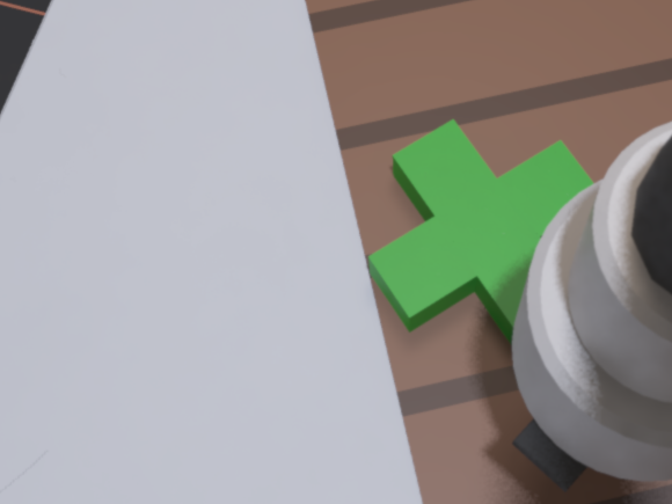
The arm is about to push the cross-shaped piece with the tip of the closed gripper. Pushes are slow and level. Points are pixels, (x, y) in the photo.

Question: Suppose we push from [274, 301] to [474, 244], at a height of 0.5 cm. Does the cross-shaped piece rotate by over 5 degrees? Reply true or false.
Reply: false

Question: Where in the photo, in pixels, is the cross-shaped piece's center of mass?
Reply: [485, 235]
